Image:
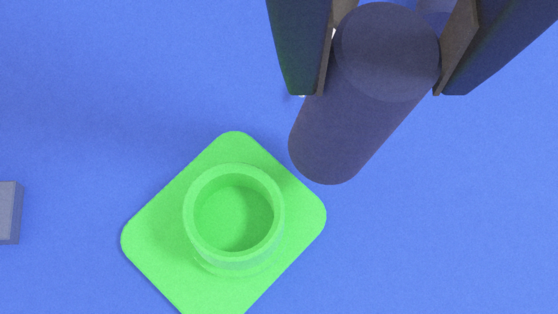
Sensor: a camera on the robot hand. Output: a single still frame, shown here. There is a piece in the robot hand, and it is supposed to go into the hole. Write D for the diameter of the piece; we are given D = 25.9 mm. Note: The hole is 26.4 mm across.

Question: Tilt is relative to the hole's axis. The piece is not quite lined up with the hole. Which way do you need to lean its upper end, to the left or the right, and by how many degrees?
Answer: To the left, 8°
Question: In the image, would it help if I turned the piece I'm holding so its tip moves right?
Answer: Yes
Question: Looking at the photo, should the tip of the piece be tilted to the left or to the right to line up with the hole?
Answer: To the right.
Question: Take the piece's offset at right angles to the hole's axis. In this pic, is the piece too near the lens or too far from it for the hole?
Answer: Too far
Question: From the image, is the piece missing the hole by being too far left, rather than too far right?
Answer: No
